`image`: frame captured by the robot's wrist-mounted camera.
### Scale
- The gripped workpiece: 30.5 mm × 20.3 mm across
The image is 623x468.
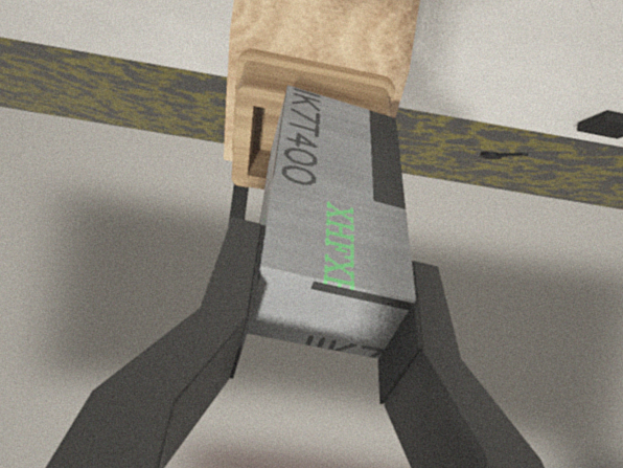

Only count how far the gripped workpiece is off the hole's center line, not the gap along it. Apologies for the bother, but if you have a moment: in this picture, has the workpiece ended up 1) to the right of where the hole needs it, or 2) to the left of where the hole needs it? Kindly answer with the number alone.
1

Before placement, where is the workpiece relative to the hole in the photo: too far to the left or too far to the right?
It's too far to the right.

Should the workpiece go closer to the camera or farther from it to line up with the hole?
Farther

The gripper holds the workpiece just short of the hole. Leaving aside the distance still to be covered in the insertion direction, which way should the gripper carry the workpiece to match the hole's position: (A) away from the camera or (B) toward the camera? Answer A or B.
A

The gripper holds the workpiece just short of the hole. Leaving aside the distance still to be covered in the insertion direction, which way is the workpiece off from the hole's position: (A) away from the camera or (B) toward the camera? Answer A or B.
B

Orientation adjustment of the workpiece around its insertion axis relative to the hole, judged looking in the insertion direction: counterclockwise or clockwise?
counterclockwise

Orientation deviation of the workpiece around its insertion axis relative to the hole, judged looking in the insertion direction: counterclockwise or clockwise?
clockwise

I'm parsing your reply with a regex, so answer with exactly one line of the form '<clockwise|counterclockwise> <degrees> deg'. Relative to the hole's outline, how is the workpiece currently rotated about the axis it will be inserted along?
clockwise 6 deg
